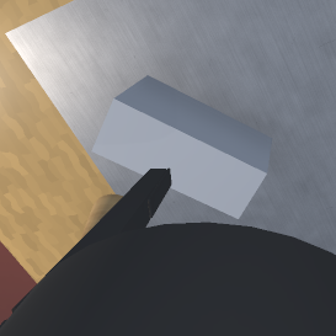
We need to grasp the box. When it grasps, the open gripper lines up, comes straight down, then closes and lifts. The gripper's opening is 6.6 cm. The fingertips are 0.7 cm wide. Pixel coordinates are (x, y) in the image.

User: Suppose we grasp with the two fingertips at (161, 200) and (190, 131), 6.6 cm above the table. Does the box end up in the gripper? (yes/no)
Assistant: no
